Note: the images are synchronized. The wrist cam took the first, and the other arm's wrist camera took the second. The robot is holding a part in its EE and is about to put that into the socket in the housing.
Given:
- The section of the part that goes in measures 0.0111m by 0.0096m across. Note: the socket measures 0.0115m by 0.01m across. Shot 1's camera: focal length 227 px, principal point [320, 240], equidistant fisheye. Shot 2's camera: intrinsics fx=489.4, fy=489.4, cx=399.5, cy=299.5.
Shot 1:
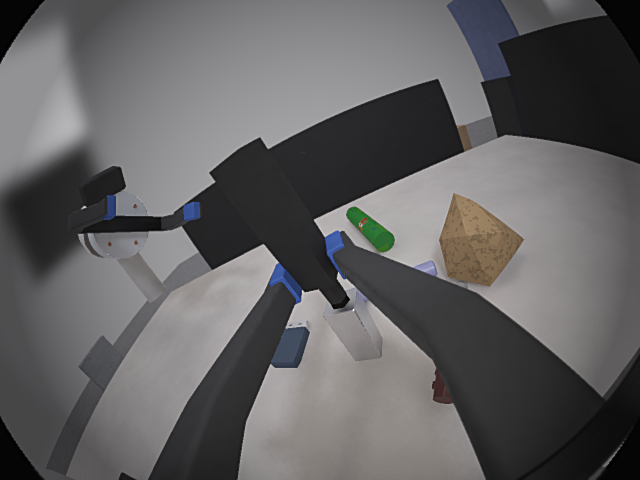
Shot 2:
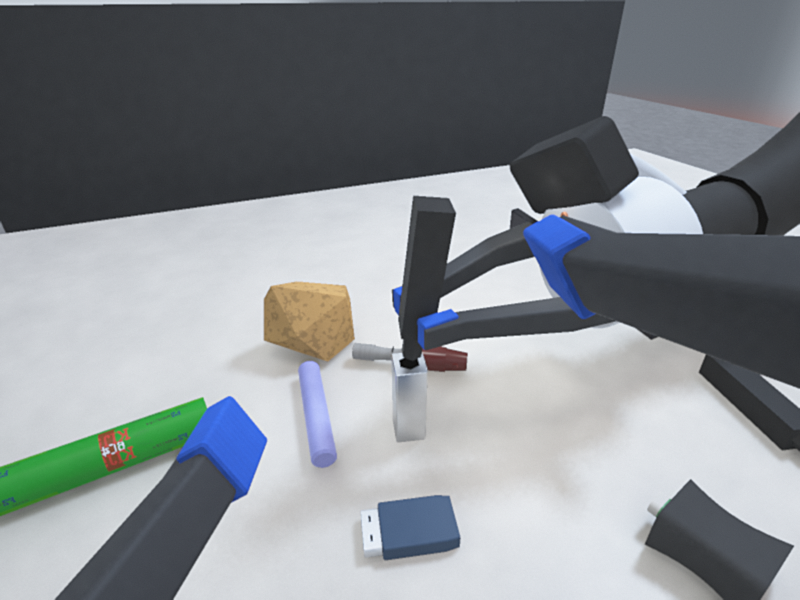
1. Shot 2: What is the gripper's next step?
Swing the part's back end 6.4 degrees left, pivoting on its bottom. Roll it 2.7 degrees counterclockwise, as seen from its back end. Move the part 1.0 mm left and 1.1 mm to the near side. Then push it straight in.
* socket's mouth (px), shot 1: [340, 301]
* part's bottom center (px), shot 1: [337, 296]
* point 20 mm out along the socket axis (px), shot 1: [323, 273]
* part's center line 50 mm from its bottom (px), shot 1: [279, 217]
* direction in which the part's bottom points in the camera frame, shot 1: [0.50, 0.74, 0.45]
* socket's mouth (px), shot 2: [409, 362]
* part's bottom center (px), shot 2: [411, 353]
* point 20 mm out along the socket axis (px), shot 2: [409, 330]
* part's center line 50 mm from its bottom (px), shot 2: [424, 267]
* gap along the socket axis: 4.8 mm
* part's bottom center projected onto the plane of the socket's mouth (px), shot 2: [411, 361]
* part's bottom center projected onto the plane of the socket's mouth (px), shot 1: [341, 302]
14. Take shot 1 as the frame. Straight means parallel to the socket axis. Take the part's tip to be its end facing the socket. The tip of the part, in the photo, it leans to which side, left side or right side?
right
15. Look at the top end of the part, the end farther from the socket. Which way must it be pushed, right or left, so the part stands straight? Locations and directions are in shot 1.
Right
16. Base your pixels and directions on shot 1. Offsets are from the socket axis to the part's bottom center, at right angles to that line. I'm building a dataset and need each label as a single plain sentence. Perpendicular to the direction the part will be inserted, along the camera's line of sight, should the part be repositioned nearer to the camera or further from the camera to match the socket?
It should be repositioned further from the camera.
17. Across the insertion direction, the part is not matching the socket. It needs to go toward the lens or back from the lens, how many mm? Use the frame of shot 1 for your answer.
Back from the lens, 1.5 mm.
